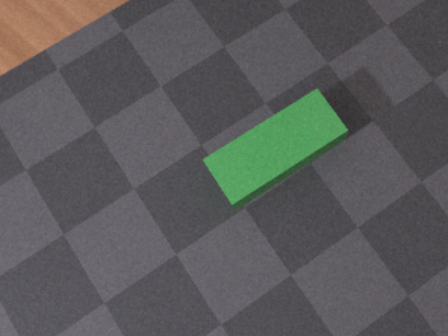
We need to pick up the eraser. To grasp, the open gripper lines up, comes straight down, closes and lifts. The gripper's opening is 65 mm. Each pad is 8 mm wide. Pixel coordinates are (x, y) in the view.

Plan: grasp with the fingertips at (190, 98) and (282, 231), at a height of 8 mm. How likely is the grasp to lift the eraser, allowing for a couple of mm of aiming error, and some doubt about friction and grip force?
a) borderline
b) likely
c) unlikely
b
